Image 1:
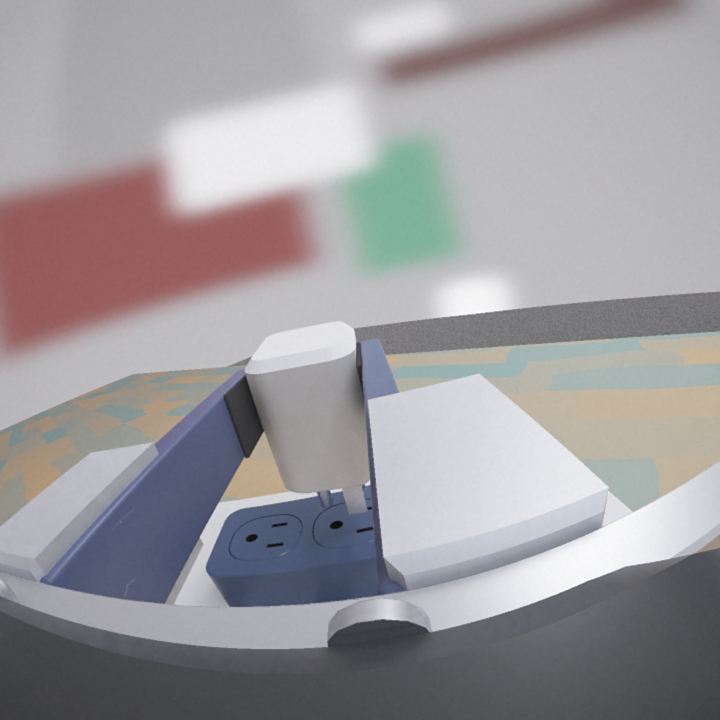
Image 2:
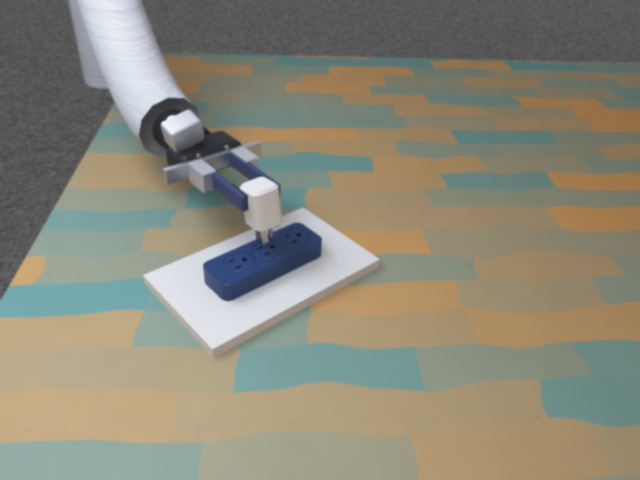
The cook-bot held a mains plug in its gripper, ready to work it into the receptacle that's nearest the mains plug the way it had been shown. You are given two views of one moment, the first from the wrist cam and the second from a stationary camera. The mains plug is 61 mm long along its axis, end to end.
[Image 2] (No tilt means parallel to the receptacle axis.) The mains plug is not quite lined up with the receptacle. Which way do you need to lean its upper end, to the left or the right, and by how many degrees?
To the right, 6°
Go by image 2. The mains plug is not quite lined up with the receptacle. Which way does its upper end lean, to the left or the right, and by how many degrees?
To the left, 6°
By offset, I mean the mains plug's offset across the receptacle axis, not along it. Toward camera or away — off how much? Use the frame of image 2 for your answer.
2.2 mm away from the camera.
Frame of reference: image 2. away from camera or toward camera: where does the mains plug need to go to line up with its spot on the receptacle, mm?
toward camera, 2.2 mm
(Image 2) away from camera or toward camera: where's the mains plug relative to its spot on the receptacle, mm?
away from camera, 2.2 mm
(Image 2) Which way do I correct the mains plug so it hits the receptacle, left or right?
right
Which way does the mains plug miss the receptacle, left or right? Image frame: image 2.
left
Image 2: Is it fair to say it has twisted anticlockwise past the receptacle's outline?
No
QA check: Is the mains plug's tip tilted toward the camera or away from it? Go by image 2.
The tip is tilted 4° toward the camera.
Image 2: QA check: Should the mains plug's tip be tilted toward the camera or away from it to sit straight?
The tip should be tilted 4° away from the camera.
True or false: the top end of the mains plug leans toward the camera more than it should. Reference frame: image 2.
False
